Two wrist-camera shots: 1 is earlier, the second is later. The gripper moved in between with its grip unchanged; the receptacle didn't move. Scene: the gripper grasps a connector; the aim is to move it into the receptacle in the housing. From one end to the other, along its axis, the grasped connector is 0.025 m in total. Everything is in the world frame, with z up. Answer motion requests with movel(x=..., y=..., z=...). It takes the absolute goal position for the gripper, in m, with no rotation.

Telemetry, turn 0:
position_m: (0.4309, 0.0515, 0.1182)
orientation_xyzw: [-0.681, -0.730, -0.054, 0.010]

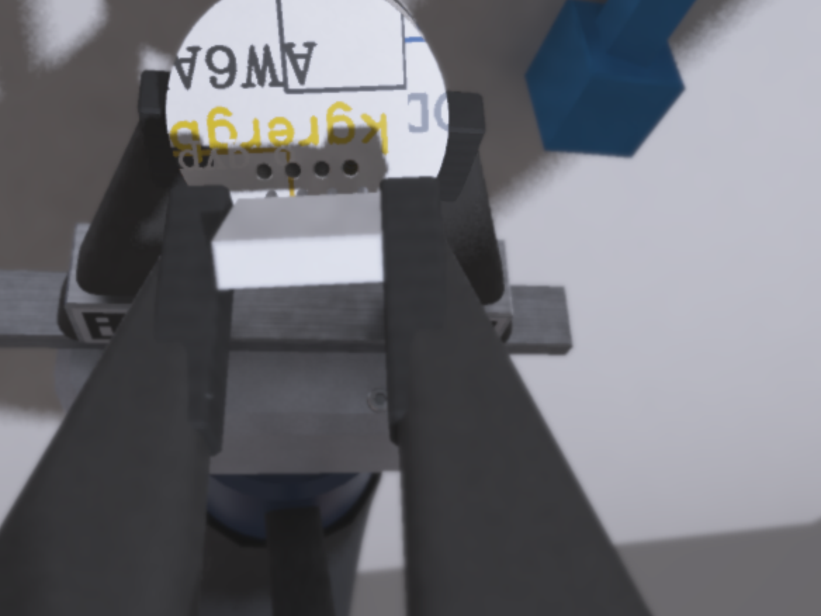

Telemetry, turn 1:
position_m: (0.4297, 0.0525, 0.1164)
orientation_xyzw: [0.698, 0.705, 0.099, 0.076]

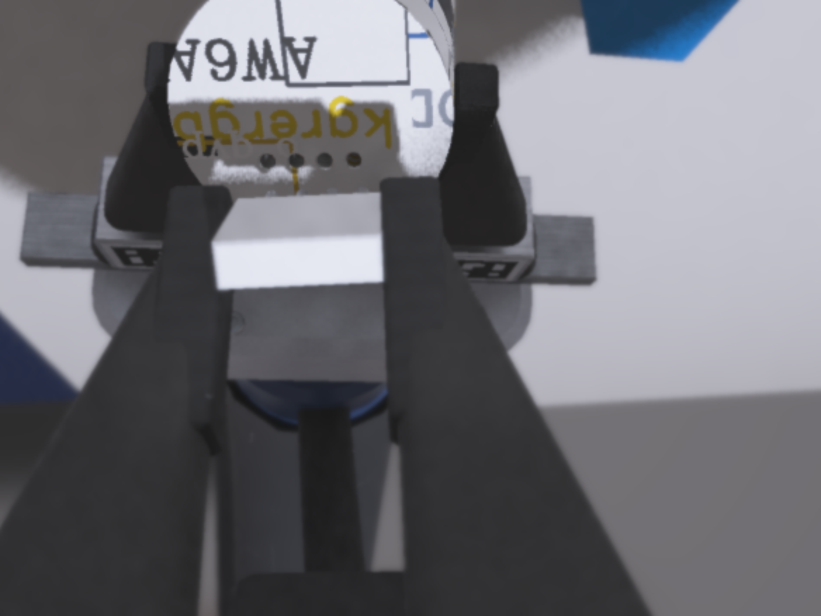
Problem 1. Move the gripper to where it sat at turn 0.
movel(x=0.4309, y=0.0515, z=0.1182)
